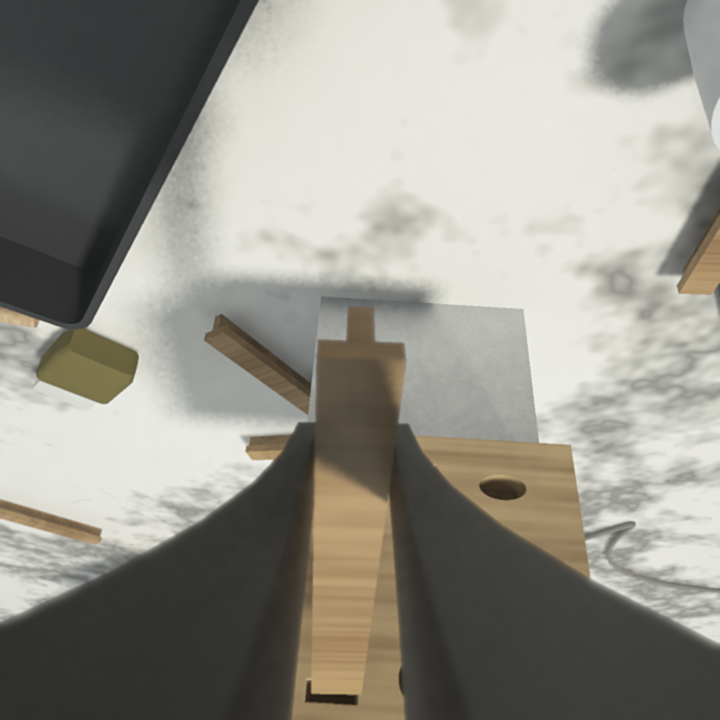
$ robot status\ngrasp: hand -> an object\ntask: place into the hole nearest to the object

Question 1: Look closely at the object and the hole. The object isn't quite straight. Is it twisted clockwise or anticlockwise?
anticlockwise
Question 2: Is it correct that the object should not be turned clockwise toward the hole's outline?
No
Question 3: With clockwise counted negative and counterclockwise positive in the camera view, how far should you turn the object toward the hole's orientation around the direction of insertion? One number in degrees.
-2°
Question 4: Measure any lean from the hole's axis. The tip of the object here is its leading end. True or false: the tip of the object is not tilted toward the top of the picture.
True
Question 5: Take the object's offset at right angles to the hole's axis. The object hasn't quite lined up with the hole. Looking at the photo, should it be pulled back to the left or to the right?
It should be pulled back to the left.
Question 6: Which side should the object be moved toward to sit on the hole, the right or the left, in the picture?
left
